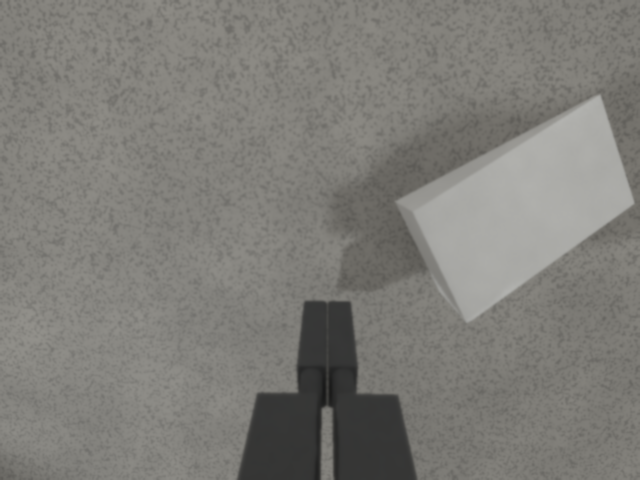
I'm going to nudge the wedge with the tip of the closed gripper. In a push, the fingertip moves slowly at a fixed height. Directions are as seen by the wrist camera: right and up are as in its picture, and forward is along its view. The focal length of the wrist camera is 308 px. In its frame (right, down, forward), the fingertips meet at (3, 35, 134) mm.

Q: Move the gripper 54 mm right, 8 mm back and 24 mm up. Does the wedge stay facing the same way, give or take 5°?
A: Yes
